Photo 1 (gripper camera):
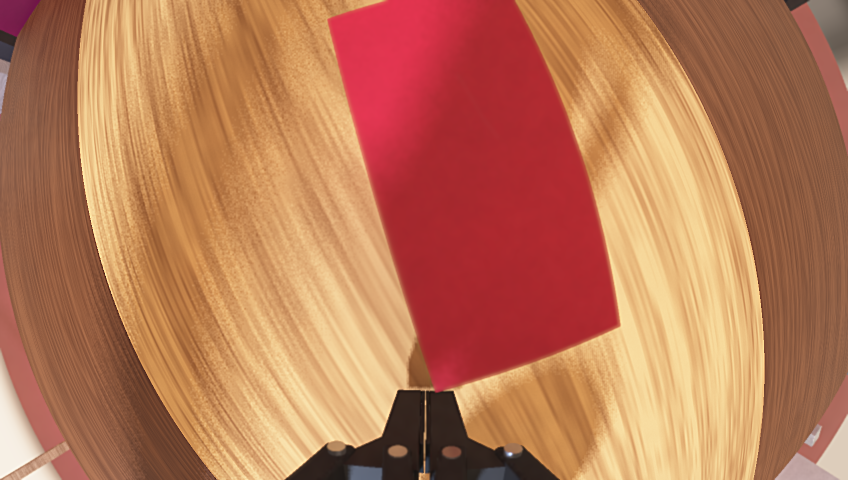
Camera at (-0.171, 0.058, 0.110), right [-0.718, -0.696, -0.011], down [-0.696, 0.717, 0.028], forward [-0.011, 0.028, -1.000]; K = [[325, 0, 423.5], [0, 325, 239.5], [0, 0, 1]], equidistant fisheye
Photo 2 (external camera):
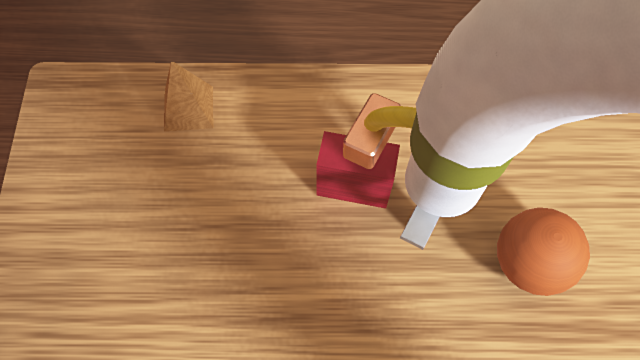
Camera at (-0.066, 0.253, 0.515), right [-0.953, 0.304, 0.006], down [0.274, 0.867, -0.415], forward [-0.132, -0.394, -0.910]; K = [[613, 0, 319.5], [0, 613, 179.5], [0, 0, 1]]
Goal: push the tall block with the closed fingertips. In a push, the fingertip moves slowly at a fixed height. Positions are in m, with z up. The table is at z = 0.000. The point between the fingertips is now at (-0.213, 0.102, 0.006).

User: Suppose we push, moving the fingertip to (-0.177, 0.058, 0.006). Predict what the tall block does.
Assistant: It slides along with almost no turn.

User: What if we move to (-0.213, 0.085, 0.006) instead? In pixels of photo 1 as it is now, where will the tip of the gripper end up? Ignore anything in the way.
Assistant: (460, 373)
